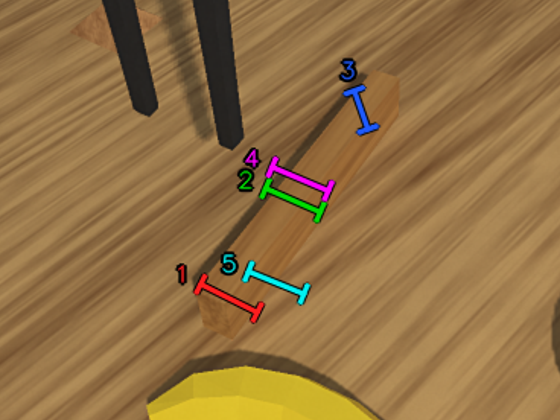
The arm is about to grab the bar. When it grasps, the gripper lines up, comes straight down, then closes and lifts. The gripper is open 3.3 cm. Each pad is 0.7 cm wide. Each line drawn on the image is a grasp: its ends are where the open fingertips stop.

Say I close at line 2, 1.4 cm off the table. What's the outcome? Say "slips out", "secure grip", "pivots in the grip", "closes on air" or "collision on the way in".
secure grip
